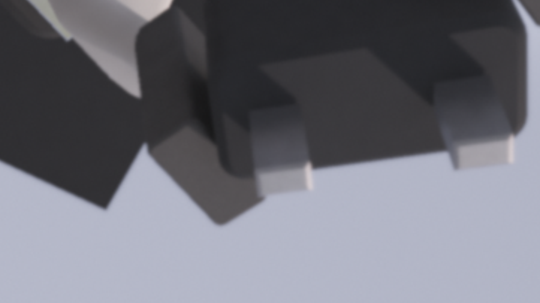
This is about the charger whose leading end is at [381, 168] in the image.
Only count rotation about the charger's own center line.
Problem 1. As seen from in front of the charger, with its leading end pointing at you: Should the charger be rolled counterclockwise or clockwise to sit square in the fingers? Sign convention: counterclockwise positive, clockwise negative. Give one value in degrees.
+28
